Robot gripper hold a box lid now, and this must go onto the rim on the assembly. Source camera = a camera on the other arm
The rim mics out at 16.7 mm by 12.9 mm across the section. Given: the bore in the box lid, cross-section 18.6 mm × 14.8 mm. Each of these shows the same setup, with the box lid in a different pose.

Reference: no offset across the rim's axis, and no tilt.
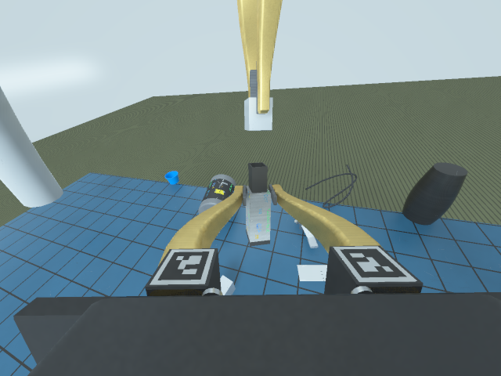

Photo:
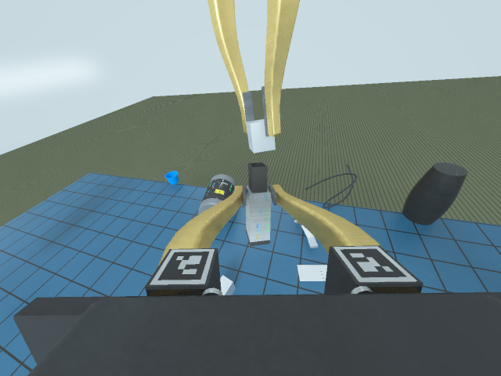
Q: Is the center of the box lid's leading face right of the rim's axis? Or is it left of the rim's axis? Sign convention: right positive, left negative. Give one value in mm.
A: 3
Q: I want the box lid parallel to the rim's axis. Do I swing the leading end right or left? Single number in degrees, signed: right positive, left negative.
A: -6
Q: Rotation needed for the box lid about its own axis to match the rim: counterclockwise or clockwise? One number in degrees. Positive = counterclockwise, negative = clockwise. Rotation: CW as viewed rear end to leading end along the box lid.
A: 2
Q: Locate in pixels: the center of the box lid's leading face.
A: (261, 149)

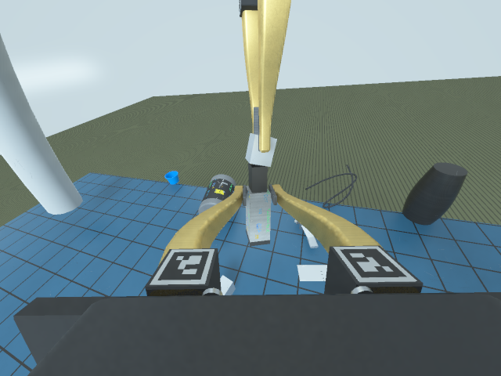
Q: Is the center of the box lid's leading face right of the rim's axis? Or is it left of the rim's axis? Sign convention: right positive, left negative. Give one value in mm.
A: 0
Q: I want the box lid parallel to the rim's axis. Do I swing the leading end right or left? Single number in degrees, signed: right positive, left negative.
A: 12
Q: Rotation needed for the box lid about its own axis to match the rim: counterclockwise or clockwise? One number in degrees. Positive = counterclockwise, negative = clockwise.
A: 0
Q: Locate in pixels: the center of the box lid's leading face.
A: (257, 162)

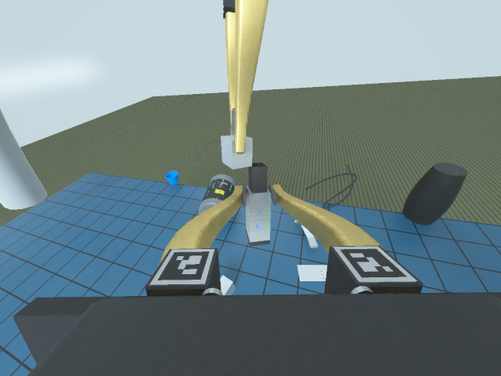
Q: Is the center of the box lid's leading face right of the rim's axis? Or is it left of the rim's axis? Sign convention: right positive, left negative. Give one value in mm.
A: -17
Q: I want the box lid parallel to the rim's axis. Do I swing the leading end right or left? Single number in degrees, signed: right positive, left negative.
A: 1
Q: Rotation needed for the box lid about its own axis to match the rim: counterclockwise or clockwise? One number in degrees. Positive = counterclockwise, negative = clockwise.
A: -20
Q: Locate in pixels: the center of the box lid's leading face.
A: (236, 164)

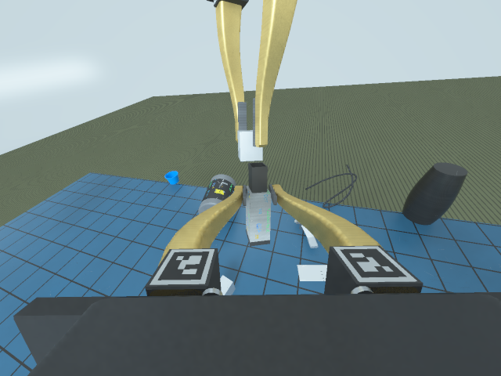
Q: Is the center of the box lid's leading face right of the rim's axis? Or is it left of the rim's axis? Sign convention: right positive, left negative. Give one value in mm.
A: -6
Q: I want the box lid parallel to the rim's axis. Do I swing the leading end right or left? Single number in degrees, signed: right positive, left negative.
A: 0
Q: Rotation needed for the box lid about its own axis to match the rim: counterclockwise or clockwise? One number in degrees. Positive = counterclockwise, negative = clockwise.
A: 3
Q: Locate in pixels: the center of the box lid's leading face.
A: (249, 158)

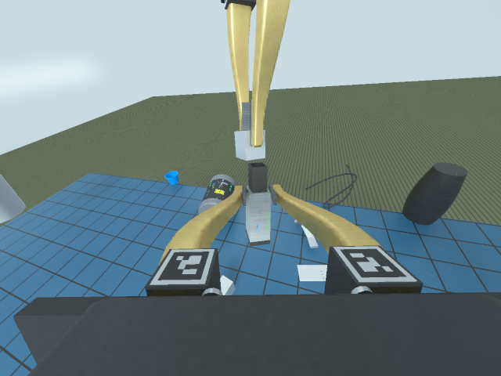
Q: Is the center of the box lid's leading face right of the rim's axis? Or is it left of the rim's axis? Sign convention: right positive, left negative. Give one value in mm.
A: -6
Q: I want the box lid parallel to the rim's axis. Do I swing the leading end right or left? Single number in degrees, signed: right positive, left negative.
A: -2
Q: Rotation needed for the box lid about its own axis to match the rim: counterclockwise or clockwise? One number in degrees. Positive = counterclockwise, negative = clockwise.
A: -16
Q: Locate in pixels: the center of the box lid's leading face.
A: (250, 157)

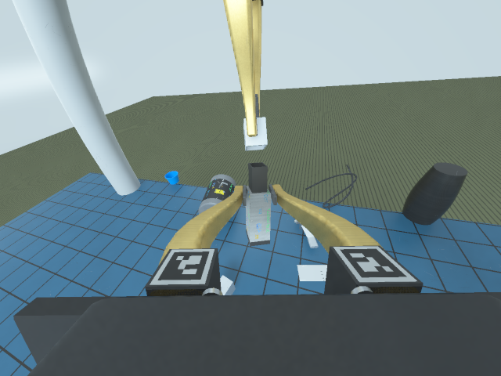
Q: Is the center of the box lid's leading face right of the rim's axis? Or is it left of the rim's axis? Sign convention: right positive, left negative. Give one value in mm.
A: -2
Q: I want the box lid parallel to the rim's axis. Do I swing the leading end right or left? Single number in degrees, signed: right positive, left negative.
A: -4
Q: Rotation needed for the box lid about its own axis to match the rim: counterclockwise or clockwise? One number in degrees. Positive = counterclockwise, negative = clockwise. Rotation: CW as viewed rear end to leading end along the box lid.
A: 7
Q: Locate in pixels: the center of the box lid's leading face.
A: (255, 148)

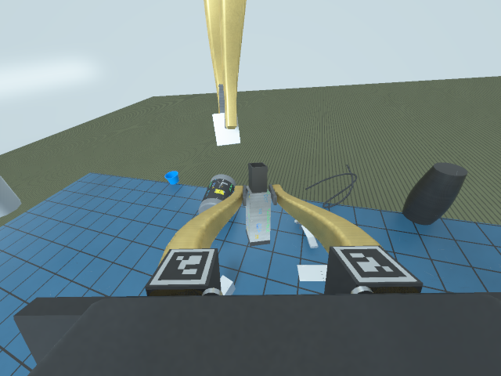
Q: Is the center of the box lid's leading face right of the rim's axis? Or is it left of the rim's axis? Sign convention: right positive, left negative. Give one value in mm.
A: -23
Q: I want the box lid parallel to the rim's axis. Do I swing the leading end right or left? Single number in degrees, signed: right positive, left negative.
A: -5
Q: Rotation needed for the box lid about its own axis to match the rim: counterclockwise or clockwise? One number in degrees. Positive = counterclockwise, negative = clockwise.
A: 5
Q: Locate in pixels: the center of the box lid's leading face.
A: (229, 143)
